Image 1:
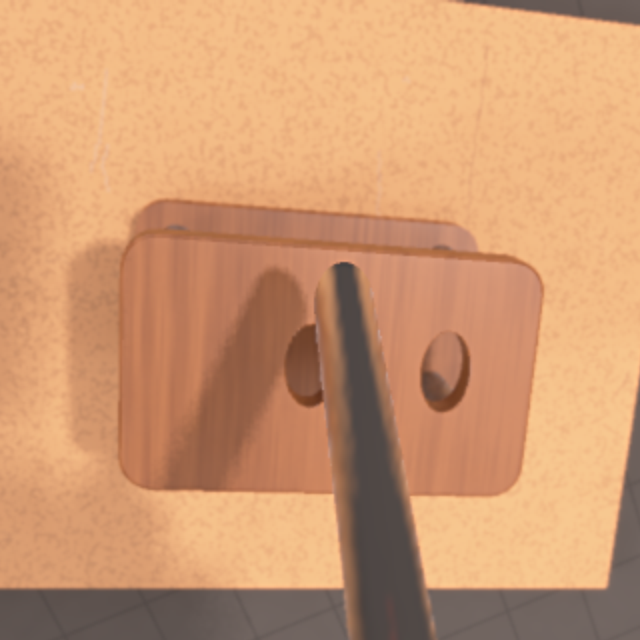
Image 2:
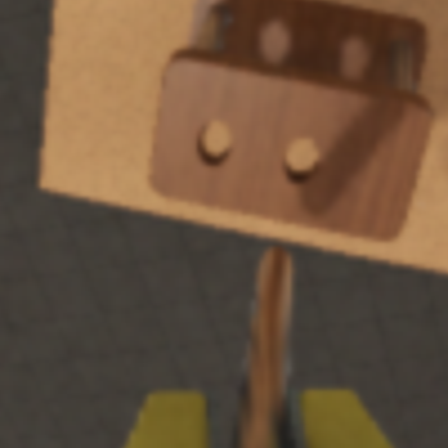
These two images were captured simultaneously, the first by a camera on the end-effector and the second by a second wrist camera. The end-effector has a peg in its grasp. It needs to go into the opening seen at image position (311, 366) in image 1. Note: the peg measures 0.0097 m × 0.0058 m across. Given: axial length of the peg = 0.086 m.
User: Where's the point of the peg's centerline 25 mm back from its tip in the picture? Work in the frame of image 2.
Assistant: (270, 318)
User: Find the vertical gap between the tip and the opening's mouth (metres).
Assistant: 0.020 m
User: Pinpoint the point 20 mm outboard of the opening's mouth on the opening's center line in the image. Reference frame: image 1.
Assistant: (330, 414)
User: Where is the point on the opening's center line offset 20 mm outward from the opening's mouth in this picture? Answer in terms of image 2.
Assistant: (290, 222)
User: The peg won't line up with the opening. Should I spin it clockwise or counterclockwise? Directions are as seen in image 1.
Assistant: Spin it 6.4° clockwise.
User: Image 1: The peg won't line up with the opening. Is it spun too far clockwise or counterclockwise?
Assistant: It's spun 6.4° too far counterclockwise.
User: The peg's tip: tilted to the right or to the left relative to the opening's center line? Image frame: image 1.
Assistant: Right
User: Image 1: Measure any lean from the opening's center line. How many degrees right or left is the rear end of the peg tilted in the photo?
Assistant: 2.9° left.
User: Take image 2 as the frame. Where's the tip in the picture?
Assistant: (275, 273)
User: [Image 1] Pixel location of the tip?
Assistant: (343, 305)
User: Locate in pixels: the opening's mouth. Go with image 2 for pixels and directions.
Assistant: (300, 161)
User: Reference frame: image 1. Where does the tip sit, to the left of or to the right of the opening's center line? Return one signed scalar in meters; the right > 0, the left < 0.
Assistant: 0.002
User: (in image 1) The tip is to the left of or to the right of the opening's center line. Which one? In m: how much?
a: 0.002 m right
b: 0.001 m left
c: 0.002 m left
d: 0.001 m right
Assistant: a
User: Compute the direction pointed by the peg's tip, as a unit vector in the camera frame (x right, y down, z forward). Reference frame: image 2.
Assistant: [0.15, -0.11, 0.98]
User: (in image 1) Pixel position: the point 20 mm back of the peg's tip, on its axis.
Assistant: (362, 431)
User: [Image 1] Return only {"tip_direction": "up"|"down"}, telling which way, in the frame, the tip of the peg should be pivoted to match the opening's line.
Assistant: {"tip_direction": "down"}
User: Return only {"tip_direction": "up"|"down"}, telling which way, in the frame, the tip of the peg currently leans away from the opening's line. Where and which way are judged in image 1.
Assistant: {"tip_direction": "up"}
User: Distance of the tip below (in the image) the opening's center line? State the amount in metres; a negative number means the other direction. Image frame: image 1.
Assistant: -0.011
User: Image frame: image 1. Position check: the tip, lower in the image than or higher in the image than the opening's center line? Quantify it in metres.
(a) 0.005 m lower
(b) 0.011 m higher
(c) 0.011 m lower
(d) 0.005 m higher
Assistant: b
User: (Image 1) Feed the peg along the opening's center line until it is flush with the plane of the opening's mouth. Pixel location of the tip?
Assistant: (322, 272)
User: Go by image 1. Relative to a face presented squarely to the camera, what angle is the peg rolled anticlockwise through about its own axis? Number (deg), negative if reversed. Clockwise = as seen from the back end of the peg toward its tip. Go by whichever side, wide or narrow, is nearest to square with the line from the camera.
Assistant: -6.7
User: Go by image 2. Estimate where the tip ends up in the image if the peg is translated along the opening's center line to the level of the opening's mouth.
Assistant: (286, 210)
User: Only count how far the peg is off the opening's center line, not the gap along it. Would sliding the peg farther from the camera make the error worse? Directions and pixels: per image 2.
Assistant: Yes
